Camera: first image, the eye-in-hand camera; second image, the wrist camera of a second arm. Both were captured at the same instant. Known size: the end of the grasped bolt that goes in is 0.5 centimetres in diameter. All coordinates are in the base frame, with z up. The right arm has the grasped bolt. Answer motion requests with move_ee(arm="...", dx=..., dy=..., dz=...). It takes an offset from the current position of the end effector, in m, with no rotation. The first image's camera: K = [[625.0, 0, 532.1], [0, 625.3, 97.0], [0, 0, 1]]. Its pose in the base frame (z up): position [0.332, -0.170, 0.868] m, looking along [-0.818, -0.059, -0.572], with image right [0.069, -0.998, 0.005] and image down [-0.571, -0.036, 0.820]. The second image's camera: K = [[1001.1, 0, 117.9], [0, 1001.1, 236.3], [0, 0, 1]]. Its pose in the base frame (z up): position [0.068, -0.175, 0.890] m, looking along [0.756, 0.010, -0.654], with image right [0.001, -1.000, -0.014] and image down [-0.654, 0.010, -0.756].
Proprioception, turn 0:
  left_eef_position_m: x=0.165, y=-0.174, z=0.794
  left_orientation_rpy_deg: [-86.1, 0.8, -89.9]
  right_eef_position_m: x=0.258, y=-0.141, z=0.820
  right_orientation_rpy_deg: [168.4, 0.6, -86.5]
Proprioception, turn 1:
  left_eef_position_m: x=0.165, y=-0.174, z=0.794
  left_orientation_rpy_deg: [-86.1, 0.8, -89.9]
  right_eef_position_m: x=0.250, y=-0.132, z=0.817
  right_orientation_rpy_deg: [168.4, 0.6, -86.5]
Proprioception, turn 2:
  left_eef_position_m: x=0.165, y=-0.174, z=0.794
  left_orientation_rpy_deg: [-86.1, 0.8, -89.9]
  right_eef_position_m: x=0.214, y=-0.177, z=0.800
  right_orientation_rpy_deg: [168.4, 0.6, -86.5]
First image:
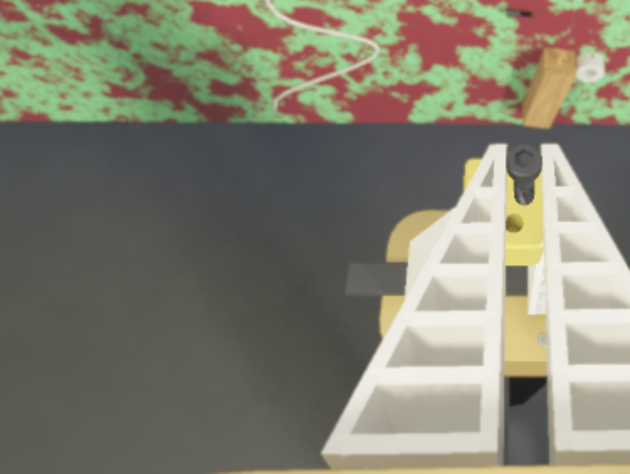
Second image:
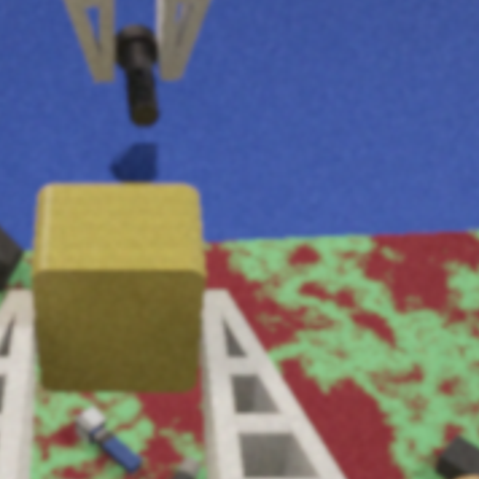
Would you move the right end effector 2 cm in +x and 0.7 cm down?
move_ee(arm="right", dx=0.020, dy=0.000, dz=-0.007)
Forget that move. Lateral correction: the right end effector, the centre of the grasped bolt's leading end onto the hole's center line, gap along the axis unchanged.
move_ee(arm="right", dx=0.000, dy=0.002, dz=-0.001)
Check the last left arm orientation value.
[-86.1, 0.8, -89.9]
